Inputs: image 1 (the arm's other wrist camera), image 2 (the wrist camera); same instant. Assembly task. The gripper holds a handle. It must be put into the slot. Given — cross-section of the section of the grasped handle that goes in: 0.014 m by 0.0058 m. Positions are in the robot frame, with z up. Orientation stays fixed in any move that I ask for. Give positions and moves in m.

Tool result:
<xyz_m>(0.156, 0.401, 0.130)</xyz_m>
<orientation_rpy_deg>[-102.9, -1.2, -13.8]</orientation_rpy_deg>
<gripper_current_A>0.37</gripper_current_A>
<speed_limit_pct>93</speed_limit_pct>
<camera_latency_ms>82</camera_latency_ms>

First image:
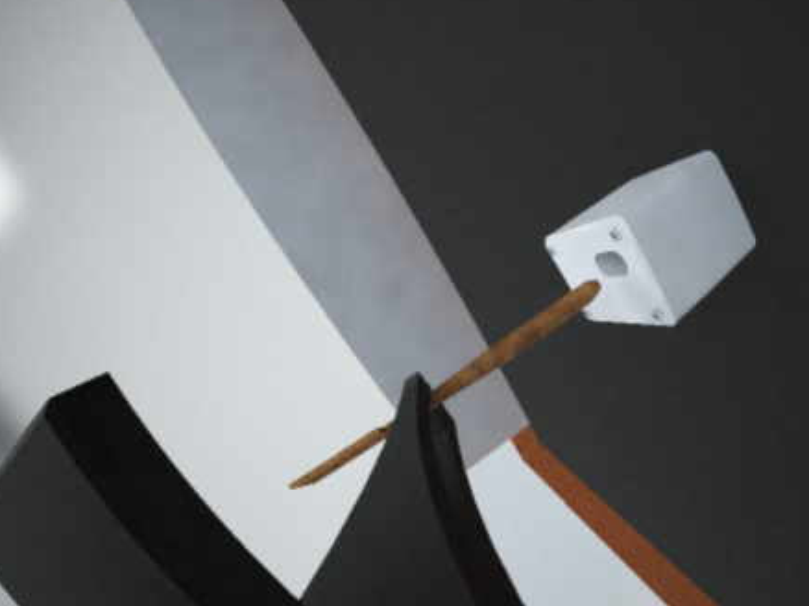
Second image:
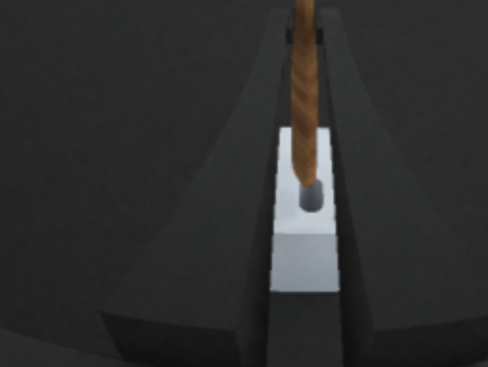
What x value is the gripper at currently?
0.156
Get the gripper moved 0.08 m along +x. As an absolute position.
(0.236, 0.401, 0.130)
